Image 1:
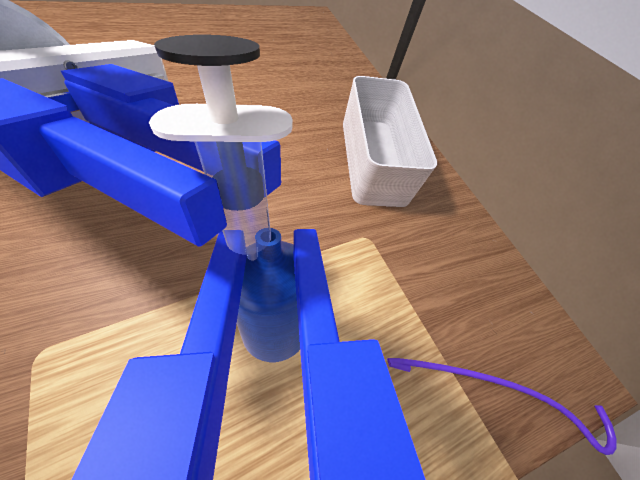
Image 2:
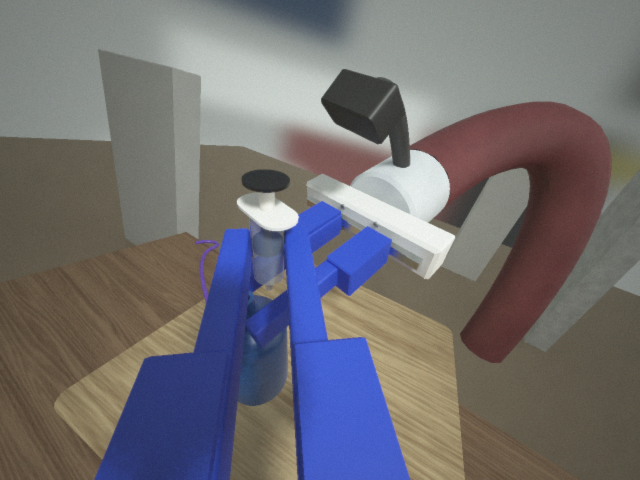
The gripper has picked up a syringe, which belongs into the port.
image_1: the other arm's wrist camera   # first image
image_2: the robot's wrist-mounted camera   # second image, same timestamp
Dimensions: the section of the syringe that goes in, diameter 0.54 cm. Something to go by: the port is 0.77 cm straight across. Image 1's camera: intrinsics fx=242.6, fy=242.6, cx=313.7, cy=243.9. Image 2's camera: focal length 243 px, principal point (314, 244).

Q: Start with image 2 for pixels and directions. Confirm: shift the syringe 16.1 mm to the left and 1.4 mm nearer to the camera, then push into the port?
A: No. Swing the syringe's tail end 2.2 degrees to the left, pivoting on its leading end. Then make that move, and slide it straight in.
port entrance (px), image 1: (268, 236)
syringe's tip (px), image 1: (252, 256)
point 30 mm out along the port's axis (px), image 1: (263, 183)
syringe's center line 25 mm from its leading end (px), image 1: (243, 212)
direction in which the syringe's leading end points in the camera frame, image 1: [-0.06, 0.66, 0.75]
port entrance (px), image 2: (243, 297)
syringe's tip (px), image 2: (269, 288)
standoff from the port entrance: 2.9 mm
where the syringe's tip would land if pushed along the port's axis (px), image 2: (269, 291)
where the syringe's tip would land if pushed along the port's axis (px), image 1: (253, 260)
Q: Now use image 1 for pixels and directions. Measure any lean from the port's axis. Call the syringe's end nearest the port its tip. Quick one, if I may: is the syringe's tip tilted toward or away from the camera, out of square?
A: Away
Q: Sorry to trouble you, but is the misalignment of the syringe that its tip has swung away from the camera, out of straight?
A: Yes
